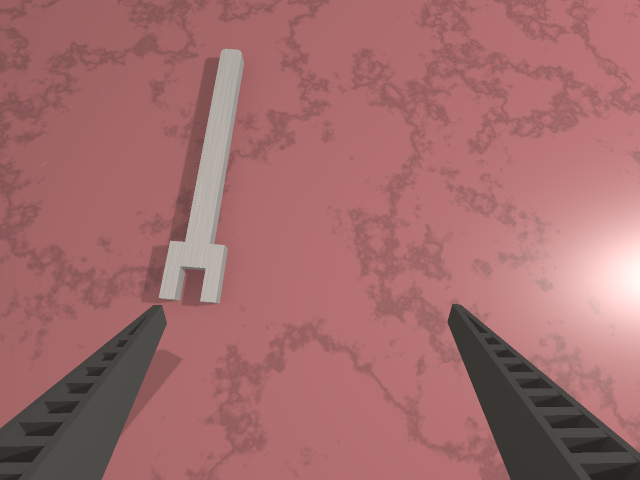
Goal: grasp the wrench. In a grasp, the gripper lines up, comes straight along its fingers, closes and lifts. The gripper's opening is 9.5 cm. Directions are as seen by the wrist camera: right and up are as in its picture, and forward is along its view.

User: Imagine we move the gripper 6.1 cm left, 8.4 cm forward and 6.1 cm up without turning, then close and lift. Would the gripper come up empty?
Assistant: Yes.

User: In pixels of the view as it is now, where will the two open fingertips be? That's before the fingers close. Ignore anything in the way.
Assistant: (127, 176) and (290, 178)

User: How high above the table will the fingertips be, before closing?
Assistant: 1.1 cm
